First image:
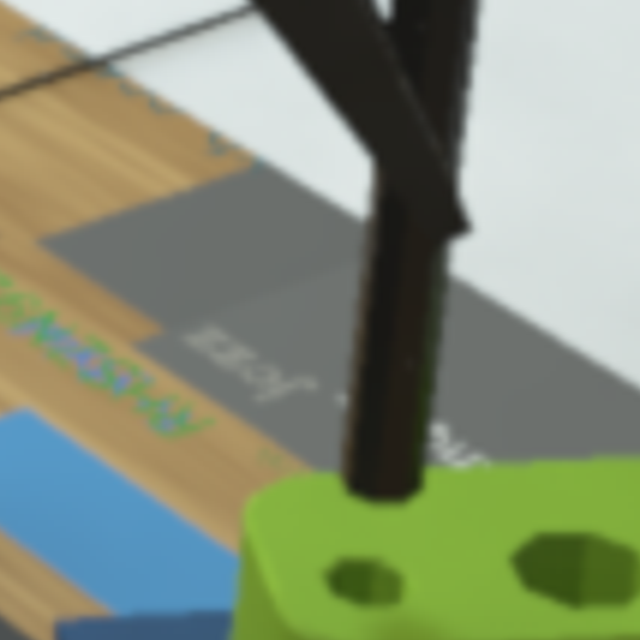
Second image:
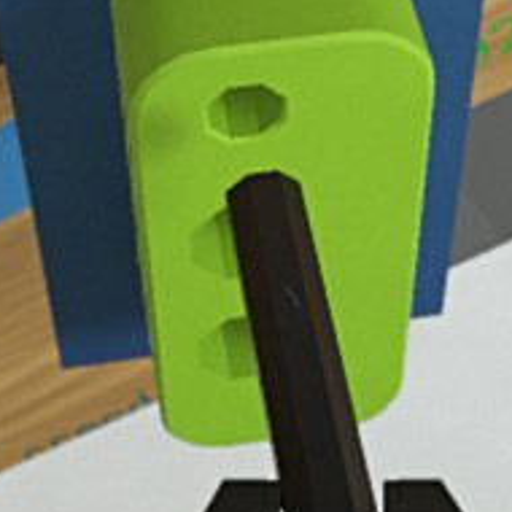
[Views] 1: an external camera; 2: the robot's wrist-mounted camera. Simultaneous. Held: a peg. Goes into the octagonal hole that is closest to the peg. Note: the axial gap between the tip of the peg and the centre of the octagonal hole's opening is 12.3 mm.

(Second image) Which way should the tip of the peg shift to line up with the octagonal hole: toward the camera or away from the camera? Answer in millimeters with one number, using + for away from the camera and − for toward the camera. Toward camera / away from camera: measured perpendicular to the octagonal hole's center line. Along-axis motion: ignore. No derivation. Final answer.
-0.1

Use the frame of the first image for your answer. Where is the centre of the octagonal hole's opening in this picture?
[368, 580]

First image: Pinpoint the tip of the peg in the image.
[380, 485]

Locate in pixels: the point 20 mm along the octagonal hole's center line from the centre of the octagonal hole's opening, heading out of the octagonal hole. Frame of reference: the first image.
[386, 424]

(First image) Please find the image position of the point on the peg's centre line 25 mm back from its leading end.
[403, 283]

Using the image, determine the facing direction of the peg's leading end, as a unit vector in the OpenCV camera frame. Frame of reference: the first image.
[-0.02, 0.84, 0.54]

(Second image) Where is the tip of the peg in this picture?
[262, 194]

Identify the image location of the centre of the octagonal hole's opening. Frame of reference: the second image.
[245, 114]

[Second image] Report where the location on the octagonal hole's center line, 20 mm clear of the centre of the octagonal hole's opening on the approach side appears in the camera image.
[273, 247]

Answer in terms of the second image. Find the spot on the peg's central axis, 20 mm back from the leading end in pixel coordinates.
[293, 340]

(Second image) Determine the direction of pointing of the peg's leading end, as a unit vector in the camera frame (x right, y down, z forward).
[-0.18, -0.72, 0.67]

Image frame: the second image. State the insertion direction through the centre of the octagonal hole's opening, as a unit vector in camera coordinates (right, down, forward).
[-0.18, -0.72, 0.67]

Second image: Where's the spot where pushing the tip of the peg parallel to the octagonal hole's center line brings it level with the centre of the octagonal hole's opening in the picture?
[245, 115]

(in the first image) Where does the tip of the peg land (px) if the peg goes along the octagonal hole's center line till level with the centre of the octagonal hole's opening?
[369, 580]
